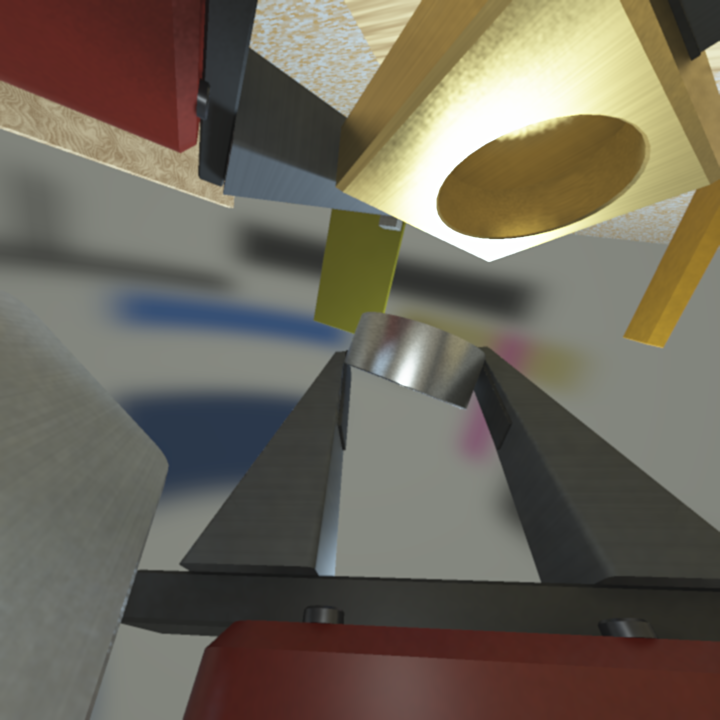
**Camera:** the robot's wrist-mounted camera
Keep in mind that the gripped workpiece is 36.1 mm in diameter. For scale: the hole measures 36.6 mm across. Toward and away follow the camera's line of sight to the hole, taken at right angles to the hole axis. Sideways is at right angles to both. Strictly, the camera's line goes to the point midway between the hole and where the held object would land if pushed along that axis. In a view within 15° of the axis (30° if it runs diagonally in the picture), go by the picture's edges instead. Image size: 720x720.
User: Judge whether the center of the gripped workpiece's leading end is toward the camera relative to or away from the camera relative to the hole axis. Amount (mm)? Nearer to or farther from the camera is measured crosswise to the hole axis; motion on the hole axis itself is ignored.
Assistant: away, 15.0 mm

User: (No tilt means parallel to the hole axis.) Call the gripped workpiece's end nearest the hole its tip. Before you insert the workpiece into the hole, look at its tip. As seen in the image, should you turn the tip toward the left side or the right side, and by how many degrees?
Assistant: The left side, 16 degrees
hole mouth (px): (524, 196)
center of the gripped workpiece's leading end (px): (420, 337)
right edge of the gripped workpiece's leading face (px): (485, 357)
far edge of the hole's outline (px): (510, 238)
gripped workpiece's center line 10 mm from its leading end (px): (407, 370)
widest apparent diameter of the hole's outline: 216 px
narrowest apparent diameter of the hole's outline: 105 px
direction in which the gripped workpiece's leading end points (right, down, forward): [0.36, -0.93, 0.04]

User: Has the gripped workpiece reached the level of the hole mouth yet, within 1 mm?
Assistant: no
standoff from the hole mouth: 29.3 mm
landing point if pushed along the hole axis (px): (426, 240)
